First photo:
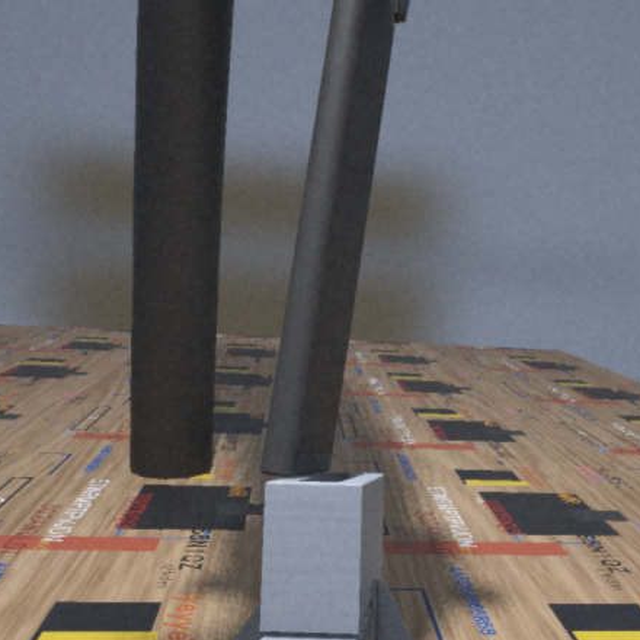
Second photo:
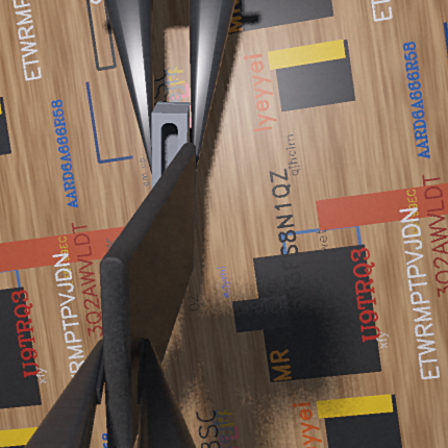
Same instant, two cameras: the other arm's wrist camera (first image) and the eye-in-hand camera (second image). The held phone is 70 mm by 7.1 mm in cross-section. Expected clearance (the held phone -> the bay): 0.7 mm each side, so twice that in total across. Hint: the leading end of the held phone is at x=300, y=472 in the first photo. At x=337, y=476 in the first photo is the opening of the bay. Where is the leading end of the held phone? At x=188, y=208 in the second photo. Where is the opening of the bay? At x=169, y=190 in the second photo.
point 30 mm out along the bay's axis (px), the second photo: x=164, y=211
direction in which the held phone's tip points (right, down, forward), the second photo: [0.18, -0.30, 0.94]
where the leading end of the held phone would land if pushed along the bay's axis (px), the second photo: x=188, y=207
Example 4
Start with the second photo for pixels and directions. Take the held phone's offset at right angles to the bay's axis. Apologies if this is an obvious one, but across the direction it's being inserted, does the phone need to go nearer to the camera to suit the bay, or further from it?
nearer
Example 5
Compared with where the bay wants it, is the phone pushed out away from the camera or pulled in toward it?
Pushed out
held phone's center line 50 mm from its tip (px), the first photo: x=330, y=275
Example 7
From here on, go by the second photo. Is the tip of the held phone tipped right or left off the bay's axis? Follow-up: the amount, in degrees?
right, 7°
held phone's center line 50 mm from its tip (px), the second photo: x=170, y=246
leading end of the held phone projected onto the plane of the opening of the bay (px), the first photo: x=300, y=475
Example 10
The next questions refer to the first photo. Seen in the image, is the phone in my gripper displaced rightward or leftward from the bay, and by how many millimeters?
Leftward, 8.9 mm
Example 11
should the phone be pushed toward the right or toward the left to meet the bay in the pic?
toward the right
